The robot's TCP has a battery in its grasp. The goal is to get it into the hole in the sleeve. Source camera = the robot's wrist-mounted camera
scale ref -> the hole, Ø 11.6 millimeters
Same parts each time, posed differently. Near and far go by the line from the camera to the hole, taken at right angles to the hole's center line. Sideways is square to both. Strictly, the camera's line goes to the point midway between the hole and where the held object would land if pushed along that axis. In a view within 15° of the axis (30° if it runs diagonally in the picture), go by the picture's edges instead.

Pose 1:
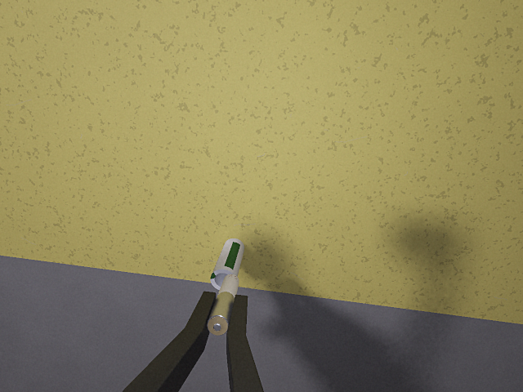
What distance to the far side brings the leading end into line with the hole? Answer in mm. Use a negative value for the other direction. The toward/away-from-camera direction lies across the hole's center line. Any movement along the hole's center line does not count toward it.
2.1
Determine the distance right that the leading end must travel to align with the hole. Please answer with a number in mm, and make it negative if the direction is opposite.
-5.4
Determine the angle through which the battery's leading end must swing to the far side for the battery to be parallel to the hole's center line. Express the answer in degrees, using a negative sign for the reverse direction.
-12

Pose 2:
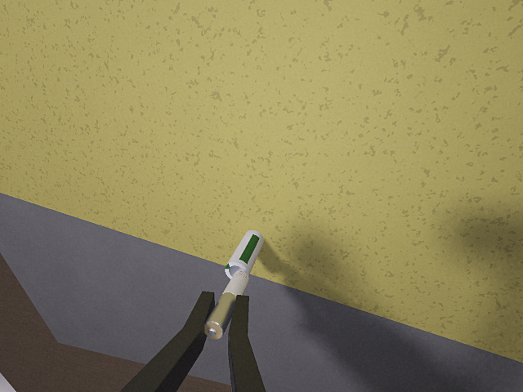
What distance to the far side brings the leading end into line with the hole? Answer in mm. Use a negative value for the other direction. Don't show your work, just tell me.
5.0
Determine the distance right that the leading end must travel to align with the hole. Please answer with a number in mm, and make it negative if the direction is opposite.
-4.5
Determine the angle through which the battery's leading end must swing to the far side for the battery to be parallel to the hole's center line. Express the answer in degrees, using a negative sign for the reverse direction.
-9

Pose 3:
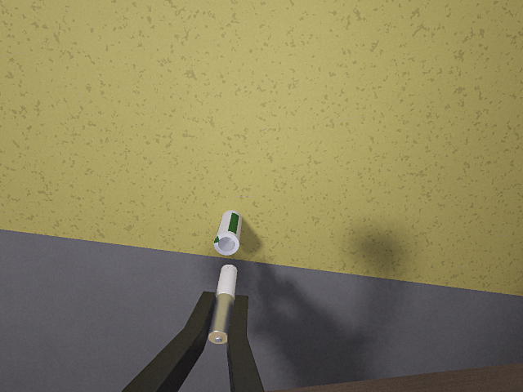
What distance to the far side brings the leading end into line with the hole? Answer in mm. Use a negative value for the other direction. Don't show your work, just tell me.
-9.8
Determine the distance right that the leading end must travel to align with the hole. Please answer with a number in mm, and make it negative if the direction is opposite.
-5.0
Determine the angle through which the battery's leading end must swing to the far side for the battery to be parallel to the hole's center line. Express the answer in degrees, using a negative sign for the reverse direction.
9

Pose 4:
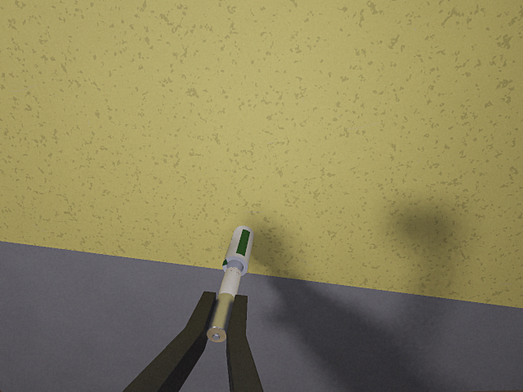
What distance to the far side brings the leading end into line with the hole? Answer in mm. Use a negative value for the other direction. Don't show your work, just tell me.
0.0
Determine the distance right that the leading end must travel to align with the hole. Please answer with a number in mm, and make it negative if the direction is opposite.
0.0
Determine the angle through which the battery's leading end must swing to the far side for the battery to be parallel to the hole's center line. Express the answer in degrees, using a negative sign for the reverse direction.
0

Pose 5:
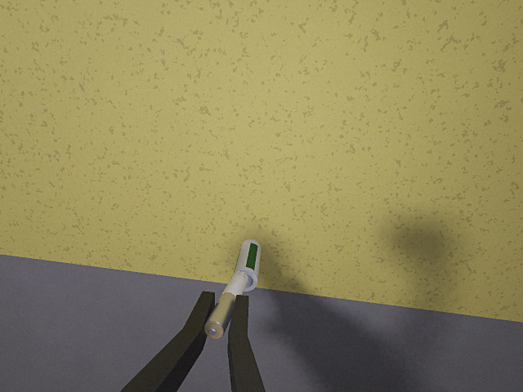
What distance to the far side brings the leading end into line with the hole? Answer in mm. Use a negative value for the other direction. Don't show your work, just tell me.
5.0
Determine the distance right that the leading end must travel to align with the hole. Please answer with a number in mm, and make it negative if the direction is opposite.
3.0
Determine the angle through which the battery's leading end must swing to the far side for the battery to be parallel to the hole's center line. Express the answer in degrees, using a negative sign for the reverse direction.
-2
